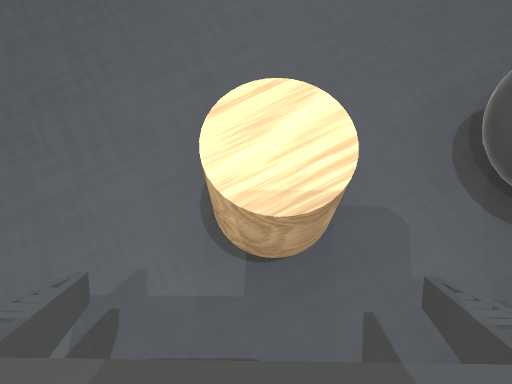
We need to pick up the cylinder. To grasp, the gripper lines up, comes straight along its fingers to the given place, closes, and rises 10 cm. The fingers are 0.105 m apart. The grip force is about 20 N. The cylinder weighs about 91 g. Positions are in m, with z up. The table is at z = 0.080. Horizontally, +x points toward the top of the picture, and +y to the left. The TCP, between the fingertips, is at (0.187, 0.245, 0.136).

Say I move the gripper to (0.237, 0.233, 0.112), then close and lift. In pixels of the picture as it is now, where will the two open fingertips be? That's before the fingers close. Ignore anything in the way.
(159, 179) and (410, 182)

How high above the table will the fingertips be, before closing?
0.032 m

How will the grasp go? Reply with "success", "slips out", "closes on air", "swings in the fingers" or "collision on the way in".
success
